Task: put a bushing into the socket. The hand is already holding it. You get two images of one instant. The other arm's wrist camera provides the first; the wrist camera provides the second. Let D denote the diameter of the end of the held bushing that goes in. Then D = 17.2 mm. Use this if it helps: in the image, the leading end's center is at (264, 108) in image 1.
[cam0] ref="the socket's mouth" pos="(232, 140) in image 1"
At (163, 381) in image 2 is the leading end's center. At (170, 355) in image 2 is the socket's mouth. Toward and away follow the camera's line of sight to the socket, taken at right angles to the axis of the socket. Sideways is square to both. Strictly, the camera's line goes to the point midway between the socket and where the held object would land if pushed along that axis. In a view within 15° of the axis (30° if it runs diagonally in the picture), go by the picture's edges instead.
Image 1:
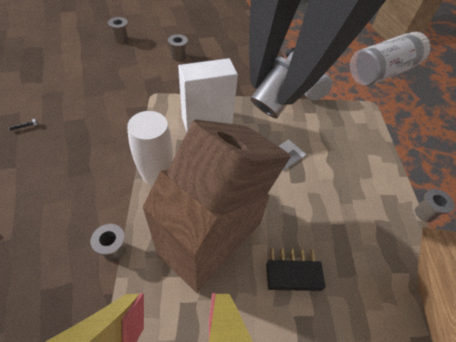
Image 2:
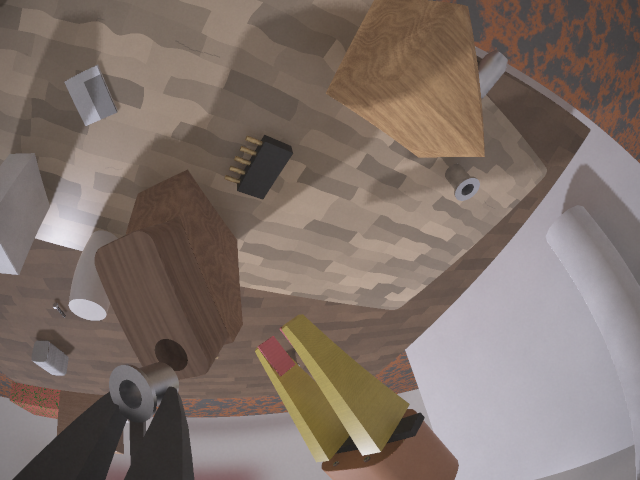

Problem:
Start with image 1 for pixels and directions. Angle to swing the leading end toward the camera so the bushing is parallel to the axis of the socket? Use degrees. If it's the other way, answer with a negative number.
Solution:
-19
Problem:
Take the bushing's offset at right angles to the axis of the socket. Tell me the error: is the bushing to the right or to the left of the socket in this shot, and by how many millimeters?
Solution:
To the right, 6.0 millimeters
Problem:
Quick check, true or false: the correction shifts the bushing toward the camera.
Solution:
False
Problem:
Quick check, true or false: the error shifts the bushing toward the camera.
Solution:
True
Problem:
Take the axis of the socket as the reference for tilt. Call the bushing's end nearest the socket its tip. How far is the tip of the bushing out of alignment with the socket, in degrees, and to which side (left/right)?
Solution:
6 degrees, left
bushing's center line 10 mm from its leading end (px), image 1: (275, 92)
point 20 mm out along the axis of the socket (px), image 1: (250, 108)
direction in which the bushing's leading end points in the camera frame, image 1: [-0.59, 0.81, -0.01]
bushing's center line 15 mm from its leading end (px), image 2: (142, 389)
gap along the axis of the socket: 23.7 mm
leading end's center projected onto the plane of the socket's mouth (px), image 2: (182, 355)
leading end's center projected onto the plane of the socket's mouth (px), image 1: (241, 147)
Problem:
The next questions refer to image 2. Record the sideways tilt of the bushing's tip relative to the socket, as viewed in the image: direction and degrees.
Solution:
Right, 18°
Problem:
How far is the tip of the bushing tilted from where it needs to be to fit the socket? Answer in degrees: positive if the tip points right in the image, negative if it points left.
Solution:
+18°
